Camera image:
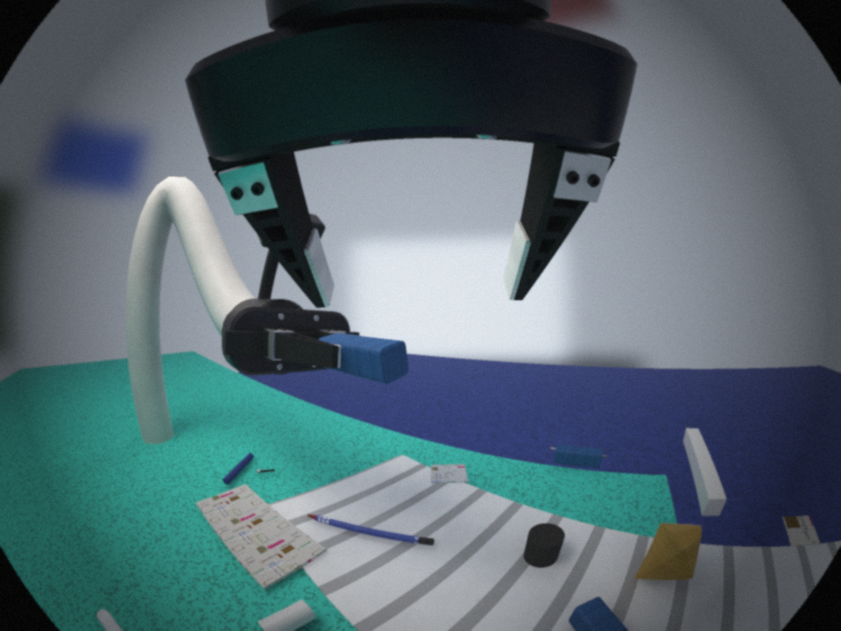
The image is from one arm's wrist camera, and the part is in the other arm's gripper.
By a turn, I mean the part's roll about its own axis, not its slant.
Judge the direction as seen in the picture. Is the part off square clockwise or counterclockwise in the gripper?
counterclockwise
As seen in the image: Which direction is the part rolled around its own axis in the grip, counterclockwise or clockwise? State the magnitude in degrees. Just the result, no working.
13° counterclockwise
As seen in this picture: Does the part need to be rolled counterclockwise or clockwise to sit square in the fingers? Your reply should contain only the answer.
clockwise
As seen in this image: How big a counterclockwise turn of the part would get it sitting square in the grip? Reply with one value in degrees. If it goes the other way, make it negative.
-13
